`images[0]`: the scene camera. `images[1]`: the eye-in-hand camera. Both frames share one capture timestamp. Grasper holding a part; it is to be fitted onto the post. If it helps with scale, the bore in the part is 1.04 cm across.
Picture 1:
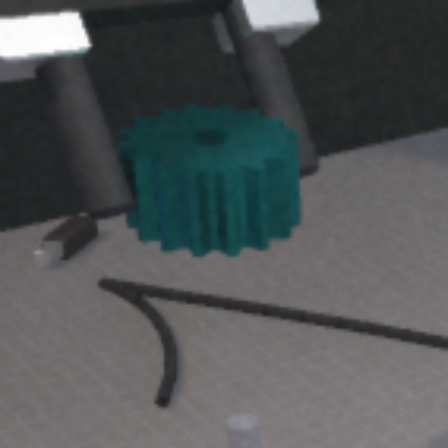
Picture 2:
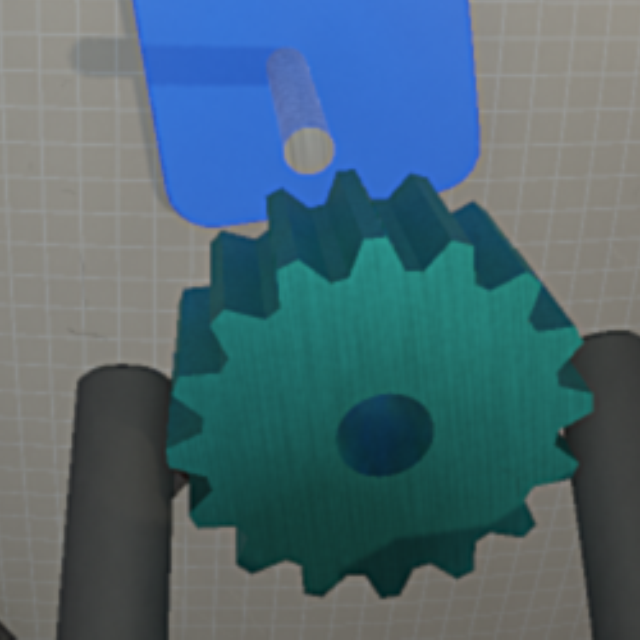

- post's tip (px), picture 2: (309, 151)
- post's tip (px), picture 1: (241, 421)
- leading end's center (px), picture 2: (357, 341)
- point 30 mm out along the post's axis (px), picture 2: (328, 224)
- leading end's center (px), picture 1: (215, 217)
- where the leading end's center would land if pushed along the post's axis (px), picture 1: (242, 421)
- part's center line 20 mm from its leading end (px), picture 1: (210, 148)
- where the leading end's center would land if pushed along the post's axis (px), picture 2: (307, 151)
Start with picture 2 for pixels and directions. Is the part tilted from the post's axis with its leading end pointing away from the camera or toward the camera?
away
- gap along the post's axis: 64 mm
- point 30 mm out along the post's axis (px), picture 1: (229, 330)
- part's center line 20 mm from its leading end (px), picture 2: (380, 421)
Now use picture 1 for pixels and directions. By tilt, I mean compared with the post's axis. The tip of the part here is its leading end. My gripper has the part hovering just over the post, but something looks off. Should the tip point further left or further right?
Further right.
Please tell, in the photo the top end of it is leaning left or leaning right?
right
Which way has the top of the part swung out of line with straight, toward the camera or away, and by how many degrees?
Toward the camera, 5.2°
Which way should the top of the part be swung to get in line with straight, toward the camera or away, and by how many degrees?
Away from the camera, 5.2°
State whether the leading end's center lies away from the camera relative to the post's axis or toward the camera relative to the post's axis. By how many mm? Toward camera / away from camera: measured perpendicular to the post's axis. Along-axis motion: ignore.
0 mm
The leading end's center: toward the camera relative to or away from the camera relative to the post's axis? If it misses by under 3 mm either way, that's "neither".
neither
